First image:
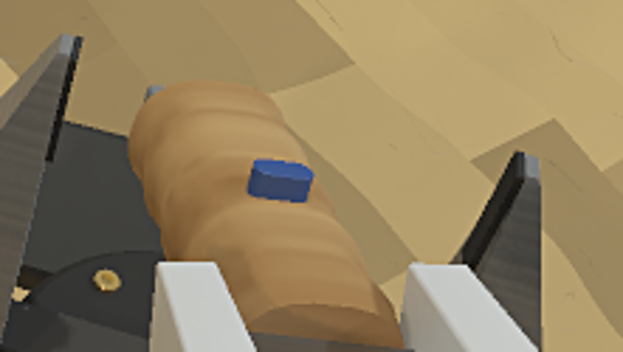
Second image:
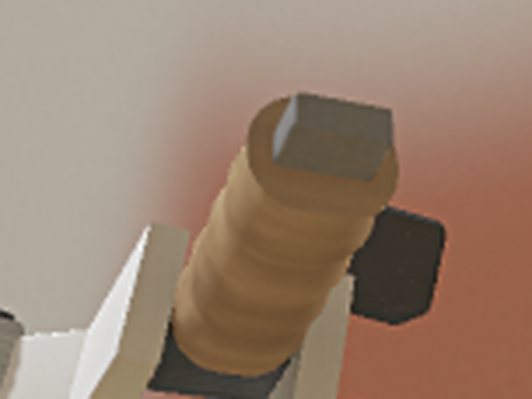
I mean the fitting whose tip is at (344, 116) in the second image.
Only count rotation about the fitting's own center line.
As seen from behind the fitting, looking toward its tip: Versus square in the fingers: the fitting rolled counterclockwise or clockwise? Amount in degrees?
7 degrees clockwise
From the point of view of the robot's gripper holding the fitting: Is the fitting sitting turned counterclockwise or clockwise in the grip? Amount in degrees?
7 degrees clockwise
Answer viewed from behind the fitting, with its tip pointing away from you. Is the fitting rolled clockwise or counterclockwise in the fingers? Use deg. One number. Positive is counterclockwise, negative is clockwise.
-7
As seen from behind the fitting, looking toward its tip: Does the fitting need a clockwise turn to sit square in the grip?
no
